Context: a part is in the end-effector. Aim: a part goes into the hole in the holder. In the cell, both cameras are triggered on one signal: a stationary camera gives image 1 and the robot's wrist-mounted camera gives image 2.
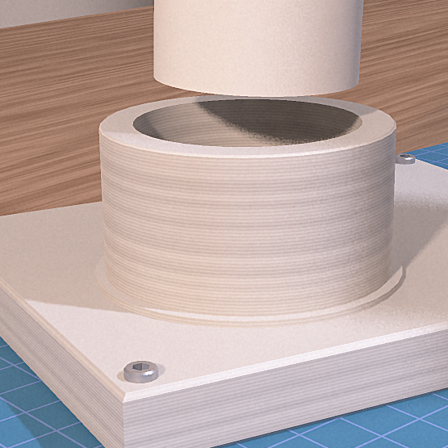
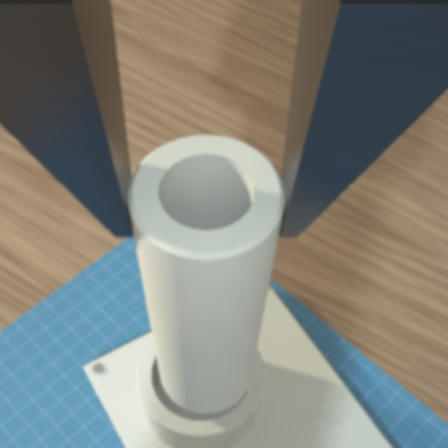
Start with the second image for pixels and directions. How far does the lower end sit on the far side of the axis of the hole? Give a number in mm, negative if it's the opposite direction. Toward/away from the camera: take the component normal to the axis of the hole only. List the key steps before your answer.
The second image: lower end at (205, 369), hole at (201, 373)
The first image: lower end at (256, 77), hole at (247, 121)
Let g be the gap along the axis, d the offset away from the second image's camera, and s the offset to the right in the second image
s ≈ 2.1 mm
In the second image it looks 1.6 mm out along the axis: 0.4 g + 0.92 d - 0.01 s = 1.6
In the first image it looks 8.0 mm out along the axis: 0.98 g + 0.21 s = 8.0
Solving: g = 7.7 mm, d = -1.6 mm
Answer: -1.6
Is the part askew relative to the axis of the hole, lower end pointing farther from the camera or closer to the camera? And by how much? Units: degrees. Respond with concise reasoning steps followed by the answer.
If it were straight, the part would be seen about 24° from end-on
It's seen about 22° from end-on
Its top leans 24 - 22 = 2° closer to the camera, so its lower end points farther from the camera
Answer: farther, 2 degrees
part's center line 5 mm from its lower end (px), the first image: (256, 50)
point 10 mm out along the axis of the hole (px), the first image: (247, 67)
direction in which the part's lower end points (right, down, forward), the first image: [-0.03, 0.95, 0.31]
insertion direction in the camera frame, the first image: [0.01, 0.95, 0.31]
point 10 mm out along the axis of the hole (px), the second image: (200, 363)
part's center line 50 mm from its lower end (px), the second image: (206, 312)
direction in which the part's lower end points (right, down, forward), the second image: [0.00, 0.46, 0.89]
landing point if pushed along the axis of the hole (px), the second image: (205, 376)
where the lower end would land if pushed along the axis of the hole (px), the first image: (256, 118)
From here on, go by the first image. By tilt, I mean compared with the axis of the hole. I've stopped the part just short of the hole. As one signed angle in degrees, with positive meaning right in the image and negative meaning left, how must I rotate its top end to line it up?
-2°
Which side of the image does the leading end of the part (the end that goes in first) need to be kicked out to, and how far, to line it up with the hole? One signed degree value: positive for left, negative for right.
-2°
